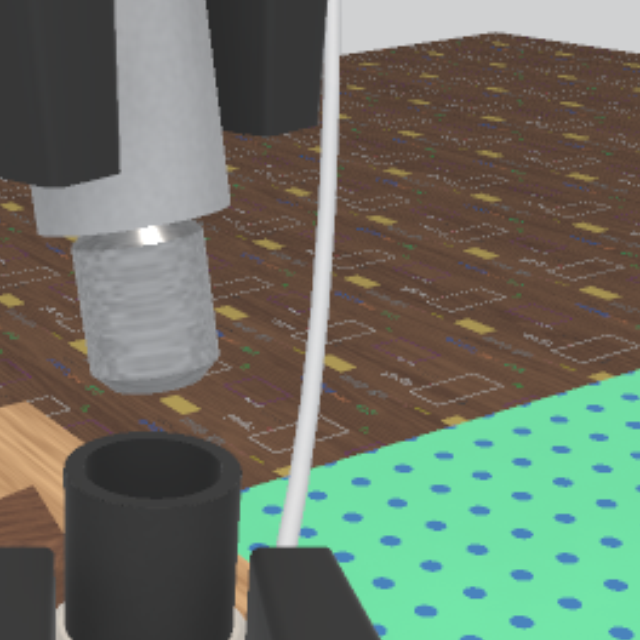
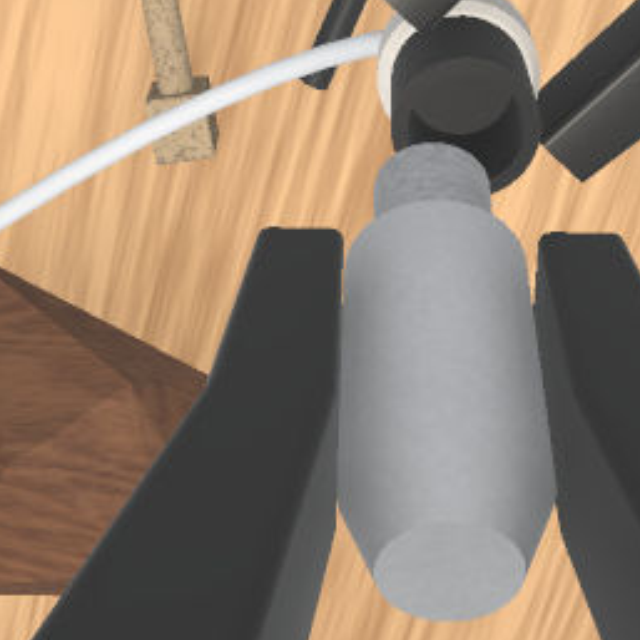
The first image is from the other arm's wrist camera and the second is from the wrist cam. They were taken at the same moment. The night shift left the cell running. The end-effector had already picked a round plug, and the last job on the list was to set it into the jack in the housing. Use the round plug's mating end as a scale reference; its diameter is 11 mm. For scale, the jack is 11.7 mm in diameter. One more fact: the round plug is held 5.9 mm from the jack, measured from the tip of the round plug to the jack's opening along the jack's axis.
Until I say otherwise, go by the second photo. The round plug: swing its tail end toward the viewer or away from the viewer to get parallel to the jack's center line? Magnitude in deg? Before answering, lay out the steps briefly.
If it were straight, the round plug would be seen about 23° from end-on
It's seen about 35° from end-on
Its tail end leans 35 - 23 = 12° away from the viewer, so its tip points toward the viewer
Final answer: toward, 12°
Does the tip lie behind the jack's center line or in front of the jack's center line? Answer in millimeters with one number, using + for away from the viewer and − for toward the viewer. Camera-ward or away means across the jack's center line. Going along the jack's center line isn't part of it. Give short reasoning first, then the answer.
The second photo: tip at [431, 180], jack at [466, 129]
The first photo: tip at [157, 381], jack at [152, 467]
Let g be the gap along the axis, d the offset away from the second photo's camera, and s the offset to the right in the second photo
s ≈ -3.8 mm
In the second photo it looks 4.3 mm out along the axis: 0.36 g + 0.93 d + 0.04 s = 4.3
In the first photo it looks 7.3 mm out along the axis: 0.9 g + 0.26 d - 0.35 s = 7.3
Solving: g = 5.9 mm, d = 2.5 mm
Final answer: 2.5
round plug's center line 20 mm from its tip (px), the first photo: [123, 143]
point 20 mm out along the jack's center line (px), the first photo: [158, 234]
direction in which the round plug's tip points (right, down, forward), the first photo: [0.15, 0.95, 0.26]
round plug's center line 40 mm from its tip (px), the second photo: [446, 503]
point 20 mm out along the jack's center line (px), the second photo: [477, 212]
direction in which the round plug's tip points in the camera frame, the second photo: [0.01, -0.55, 0.84]
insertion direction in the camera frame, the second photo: [0.01, -0.35, 0.94]
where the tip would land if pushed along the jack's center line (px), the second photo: [429, 157]
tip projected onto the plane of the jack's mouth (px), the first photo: [155, 444]
